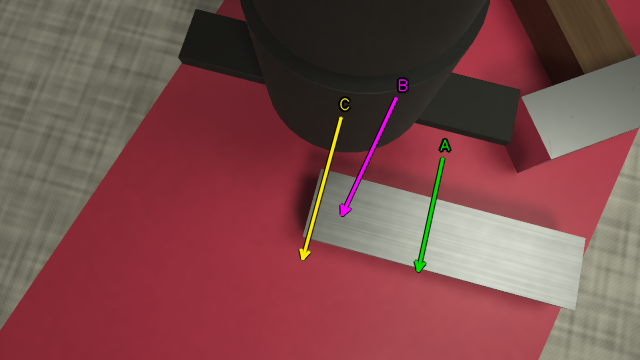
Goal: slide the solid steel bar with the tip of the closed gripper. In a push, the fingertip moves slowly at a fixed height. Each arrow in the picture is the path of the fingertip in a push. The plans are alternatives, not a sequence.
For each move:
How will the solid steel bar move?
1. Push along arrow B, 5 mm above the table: It slides, and turns counterclockwise by about 20° (seen from above).
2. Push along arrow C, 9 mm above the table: It slides, and turns counterclockwise by about 35° (seen from above).
